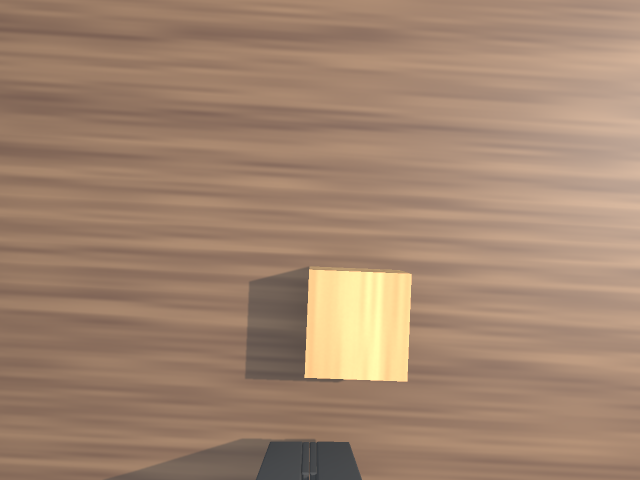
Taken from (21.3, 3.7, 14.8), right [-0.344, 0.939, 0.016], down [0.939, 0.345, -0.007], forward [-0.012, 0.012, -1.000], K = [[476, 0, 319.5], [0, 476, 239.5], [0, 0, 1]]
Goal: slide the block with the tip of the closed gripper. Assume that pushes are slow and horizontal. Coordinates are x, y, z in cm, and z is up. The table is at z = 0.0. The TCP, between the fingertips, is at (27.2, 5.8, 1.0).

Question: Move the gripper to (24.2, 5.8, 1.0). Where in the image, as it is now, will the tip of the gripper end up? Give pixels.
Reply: (345, 358)

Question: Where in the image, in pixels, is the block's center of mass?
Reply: (355, 320)

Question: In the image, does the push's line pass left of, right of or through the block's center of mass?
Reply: Through it

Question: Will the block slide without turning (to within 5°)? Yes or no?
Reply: Yes

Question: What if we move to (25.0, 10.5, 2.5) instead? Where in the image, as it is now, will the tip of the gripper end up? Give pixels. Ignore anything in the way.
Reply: (510, 465)
